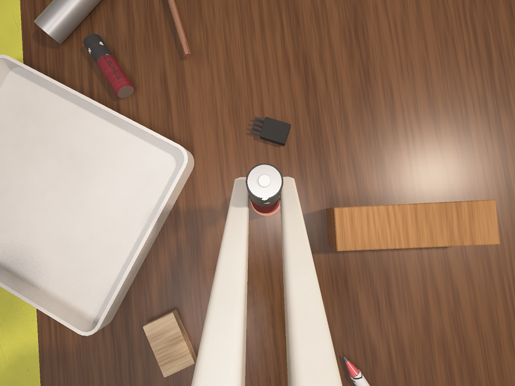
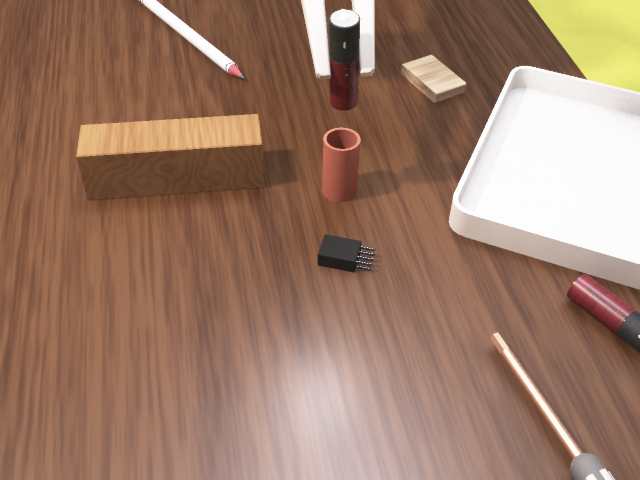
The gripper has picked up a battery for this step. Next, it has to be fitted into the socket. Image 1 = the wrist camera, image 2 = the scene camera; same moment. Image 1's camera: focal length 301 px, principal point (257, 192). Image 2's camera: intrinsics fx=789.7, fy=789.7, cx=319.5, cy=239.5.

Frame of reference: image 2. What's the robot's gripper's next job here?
Tilt the battery's upper end 6 degrees away from the viewer, pivoting on its bottom. Move the battery 0.12 cm toward the viewer. Then push it straight in.
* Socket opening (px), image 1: (266, 200)
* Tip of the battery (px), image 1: (264, 200)
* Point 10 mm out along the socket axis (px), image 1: (266, 199)
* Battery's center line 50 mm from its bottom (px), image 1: (264, 181)
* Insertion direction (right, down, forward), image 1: [0.07, 0.07, 1.00]
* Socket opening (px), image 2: (342, 139)
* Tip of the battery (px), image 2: (343, 101)
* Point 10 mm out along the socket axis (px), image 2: (342, 123)
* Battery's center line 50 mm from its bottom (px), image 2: (344, 18)
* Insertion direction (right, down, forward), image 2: [-0.02, 0.70, 0.71]
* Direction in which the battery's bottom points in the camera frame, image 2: [0.02, 0.62, 0.78]
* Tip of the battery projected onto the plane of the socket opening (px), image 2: (342, 137)
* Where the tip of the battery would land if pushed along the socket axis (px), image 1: (266, 202)
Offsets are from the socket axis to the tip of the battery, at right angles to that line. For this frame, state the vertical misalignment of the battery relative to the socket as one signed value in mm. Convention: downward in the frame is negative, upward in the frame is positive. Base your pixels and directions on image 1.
-1.1 mm
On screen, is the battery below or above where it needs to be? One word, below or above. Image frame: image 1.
below
